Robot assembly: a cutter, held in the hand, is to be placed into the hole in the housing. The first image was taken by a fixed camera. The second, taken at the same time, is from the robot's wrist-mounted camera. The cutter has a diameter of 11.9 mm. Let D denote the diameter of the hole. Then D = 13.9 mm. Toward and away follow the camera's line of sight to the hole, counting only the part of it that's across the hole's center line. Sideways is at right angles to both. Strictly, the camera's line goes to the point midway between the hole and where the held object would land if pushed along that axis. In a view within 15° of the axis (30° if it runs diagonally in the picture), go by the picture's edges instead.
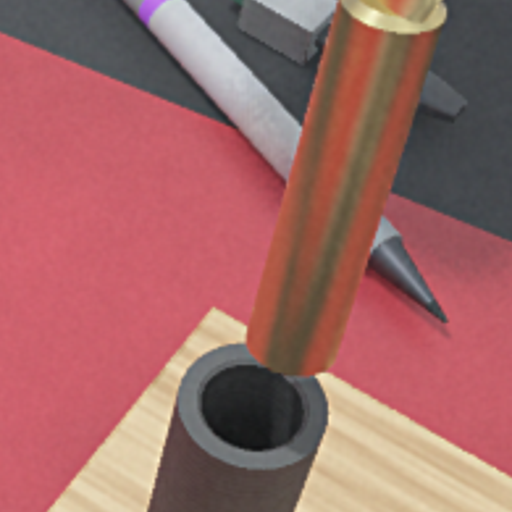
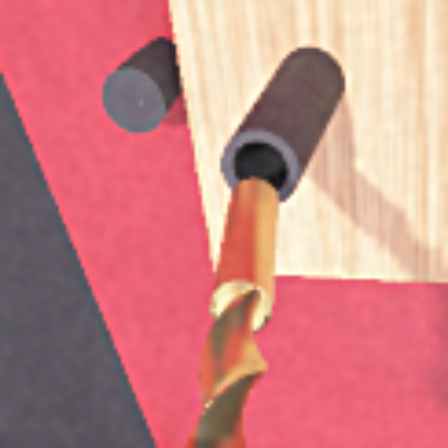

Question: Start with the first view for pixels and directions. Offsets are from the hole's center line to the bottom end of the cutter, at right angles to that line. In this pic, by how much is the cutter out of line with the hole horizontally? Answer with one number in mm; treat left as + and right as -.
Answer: -2 mm
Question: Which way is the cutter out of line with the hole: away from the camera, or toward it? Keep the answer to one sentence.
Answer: It is out of line away from the camera.
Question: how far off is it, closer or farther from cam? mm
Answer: farther, 1 mm
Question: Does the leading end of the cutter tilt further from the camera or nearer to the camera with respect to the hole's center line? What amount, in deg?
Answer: 14.7 degrees nearer
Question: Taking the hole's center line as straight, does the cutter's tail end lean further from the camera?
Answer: Yes
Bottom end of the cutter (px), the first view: (289,352)
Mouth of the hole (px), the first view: (252,404)
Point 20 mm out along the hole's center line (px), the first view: (280,319)
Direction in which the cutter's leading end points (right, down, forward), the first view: [-0.06, 0.73, 0.68]
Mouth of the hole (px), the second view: (259,169)
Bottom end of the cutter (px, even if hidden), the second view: (254,200)
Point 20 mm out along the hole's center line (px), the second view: (236,210)
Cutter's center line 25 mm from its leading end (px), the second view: (248,246)
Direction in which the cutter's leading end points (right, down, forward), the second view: [0.07, -0.60, 0.80]
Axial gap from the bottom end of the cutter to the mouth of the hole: 12 mm
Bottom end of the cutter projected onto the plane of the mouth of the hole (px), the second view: (267,177)
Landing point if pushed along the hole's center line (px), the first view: (272,402)
